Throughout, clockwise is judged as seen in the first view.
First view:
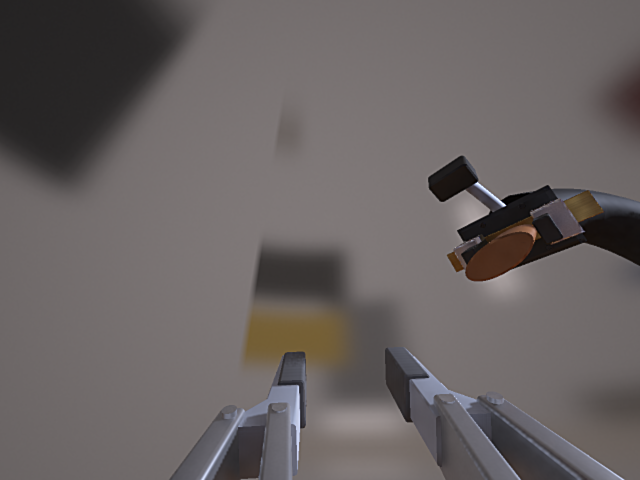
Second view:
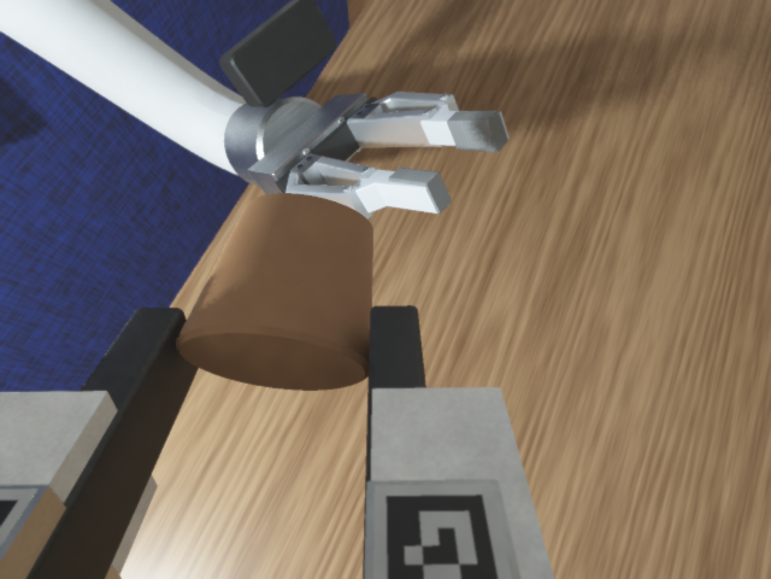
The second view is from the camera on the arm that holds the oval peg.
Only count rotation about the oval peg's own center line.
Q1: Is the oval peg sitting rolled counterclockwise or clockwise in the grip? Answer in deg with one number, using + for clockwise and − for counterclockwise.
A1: -12

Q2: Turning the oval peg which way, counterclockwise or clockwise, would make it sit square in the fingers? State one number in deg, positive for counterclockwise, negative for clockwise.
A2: -12
